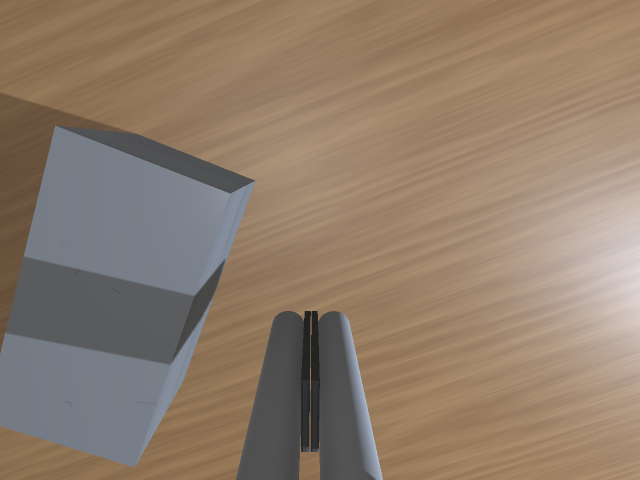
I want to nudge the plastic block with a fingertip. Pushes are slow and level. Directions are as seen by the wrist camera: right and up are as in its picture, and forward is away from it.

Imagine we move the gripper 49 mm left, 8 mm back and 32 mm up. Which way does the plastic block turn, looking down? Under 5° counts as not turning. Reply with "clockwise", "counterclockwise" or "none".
counterclockwise

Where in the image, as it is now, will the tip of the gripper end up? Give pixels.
(134, 226)

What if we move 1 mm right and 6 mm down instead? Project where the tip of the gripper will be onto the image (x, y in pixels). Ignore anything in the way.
(314, 356)

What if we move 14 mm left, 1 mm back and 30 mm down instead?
(263, 438)

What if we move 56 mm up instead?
(310, 147)
